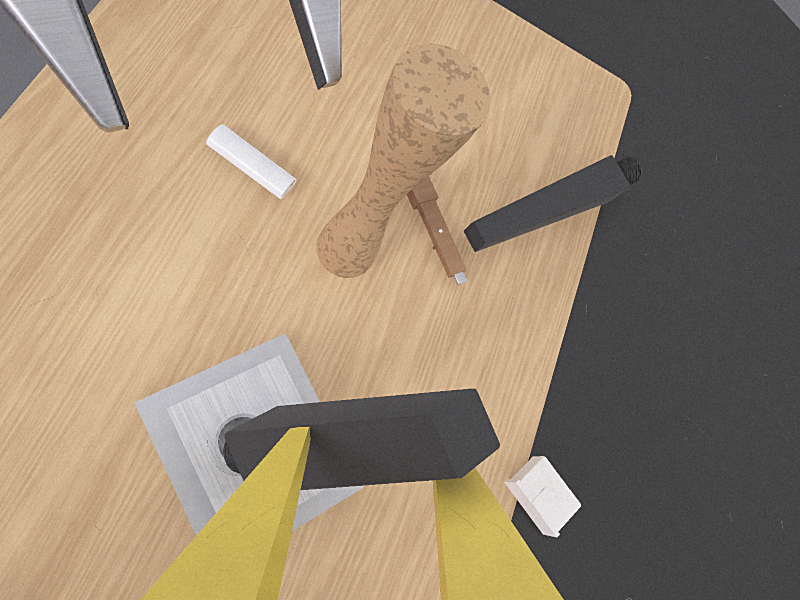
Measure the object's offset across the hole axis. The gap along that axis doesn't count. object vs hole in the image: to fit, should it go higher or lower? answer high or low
high
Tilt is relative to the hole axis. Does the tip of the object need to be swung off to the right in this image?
Yes.
